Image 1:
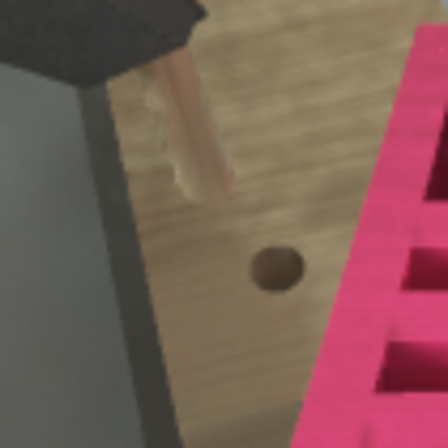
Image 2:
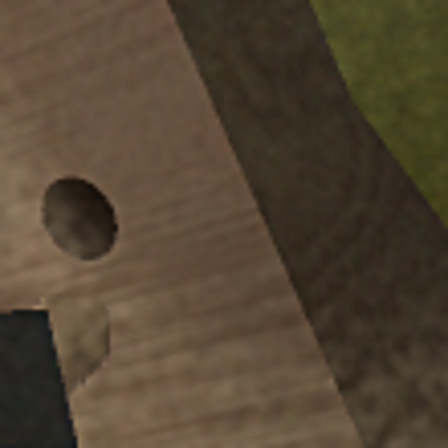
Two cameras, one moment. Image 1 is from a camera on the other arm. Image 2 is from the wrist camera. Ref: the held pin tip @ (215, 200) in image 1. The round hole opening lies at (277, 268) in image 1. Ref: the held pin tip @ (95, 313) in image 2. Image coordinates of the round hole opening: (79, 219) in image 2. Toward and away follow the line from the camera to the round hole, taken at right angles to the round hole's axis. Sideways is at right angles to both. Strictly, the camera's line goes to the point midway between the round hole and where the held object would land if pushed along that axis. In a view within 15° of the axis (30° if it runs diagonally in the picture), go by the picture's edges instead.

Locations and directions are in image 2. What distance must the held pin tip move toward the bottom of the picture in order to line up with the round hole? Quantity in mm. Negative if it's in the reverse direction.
-5.5

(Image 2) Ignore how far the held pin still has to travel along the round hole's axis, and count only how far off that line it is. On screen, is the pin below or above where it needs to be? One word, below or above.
below

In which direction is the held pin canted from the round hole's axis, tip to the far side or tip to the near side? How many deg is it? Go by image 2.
far side, 5 degrees

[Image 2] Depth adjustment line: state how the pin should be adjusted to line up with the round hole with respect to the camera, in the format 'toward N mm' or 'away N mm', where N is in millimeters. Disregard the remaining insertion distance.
away 3.3 mm

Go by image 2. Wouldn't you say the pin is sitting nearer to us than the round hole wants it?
Yes
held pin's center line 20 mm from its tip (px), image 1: (167, 75)
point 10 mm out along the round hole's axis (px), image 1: (266, 212)
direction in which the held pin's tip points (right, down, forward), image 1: [0.21, 0.63, 0.75]
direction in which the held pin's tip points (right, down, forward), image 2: [0.54, -0.44, 0.71]
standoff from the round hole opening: 7.8 mm
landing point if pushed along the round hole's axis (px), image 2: (160, 265)
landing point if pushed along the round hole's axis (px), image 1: (225, 243)
